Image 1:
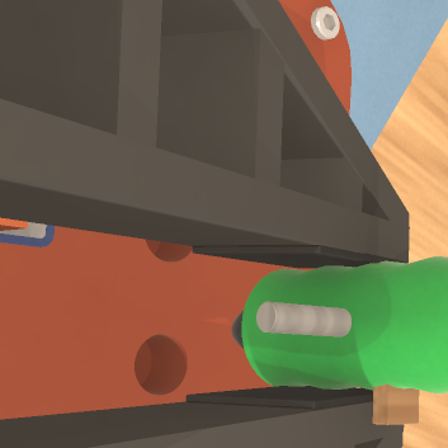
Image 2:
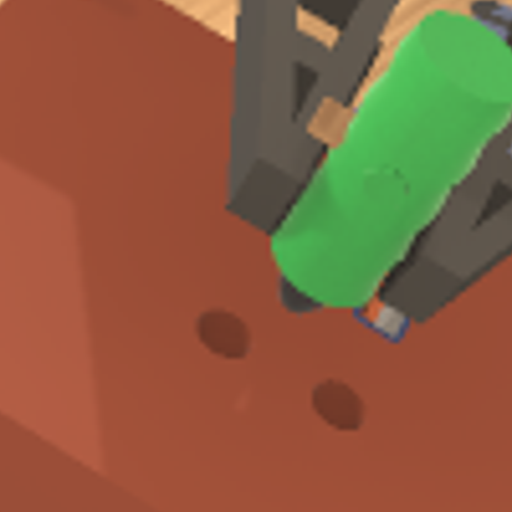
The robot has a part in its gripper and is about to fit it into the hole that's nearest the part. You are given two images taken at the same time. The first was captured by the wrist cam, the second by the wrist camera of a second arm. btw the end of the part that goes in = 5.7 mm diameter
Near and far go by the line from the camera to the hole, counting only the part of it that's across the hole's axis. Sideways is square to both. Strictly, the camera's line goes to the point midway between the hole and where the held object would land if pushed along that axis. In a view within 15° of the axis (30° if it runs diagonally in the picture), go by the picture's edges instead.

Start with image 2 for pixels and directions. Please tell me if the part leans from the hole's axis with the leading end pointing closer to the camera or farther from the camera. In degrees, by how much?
farther, 1 degree

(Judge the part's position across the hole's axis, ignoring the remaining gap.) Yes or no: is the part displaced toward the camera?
Yes

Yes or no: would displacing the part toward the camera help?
No

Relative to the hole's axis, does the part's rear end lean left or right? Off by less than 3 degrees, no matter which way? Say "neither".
neither

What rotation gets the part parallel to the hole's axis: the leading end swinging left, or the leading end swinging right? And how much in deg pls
right, 2 degrees
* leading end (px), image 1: (244, 329)
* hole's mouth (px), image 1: (161, 364)
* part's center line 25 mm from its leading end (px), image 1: (433, 324)
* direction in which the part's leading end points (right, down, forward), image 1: [-0.79, 0.05, 0.61]
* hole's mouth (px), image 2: (224, 333)
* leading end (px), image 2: (294, 300)
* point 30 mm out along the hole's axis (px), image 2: (348, 137)
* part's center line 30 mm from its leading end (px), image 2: (442, 98)
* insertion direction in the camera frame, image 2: [-0.25, 0.60, 0.76]
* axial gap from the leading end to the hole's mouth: 10.9 mm
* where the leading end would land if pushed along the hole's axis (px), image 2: (250, 365)
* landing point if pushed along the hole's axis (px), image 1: (180, 327)

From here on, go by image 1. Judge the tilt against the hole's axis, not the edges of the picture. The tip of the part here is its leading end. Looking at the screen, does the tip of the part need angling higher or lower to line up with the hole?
Higher
